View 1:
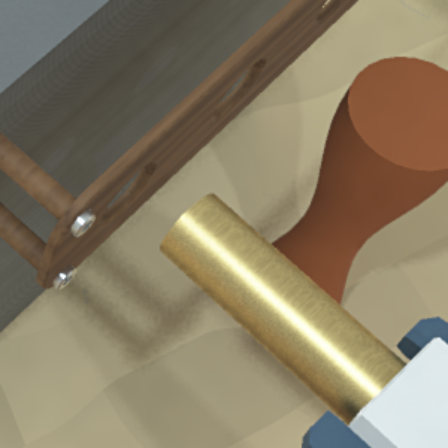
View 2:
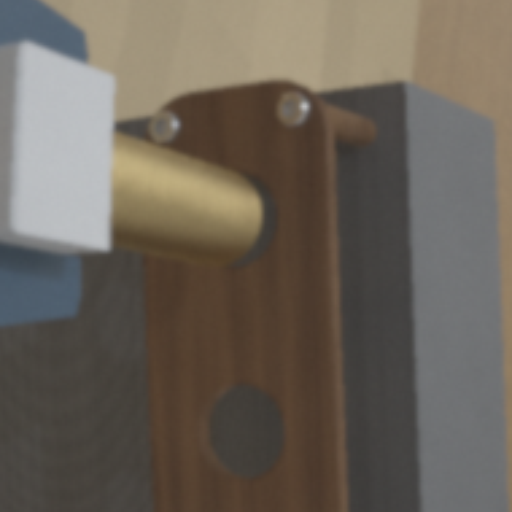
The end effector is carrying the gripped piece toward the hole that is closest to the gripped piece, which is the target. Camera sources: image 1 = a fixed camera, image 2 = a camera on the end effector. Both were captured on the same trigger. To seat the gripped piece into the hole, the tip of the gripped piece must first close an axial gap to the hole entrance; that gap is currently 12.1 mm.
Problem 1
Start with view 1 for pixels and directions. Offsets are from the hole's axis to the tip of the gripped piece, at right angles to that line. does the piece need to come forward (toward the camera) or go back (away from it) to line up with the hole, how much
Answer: back, 3 mm
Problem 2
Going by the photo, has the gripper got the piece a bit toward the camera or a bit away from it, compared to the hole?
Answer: A bit toward the camera, 3 mm.
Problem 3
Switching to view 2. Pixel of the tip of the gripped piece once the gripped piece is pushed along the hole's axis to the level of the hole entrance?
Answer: [258, 224]
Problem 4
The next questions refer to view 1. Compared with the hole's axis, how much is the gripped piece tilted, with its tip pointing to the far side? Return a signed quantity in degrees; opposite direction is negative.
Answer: 3
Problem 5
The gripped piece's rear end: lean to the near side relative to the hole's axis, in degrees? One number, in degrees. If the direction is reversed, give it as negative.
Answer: 3
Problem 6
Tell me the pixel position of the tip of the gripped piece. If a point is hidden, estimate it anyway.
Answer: [187, 222]
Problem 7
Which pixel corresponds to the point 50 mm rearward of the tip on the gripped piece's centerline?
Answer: [410, 424]
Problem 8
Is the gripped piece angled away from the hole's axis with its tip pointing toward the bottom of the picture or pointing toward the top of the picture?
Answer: up
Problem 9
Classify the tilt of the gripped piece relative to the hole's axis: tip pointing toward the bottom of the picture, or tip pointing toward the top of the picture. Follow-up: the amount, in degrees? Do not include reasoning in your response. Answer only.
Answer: up, 2 degrees
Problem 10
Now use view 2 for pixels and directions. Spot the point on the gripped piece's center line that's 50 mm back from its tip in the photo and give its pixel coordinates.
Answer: [9, 162]
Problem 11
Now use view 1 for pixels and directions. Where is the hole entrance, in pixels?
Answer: [127, 194]
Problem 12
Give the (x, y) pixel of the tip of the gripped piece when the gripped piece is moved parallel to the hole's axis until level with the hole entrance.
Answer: [136, 179]
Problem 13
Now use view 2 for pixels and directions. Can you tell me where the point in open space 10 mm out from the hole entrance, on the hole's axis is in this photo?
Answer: [199, 214]
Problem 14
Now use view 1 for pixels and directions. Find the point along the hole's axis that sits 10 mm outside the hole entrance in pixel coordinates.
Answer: [169, 229]
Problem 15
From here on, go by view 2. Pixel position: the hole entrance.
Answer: [233, 219]
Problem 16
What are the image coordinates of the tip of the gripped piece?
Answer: [218, 218]
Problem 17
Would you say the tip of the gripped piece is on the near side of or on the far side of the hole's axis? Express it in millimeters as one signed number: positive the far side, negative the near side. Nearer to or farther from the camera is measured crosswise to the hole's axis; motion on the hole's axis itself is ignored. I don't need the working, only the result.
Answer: -5
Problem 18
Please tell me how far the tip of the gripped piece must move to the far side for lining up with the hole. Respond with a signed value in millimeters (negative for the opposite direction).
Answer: 5
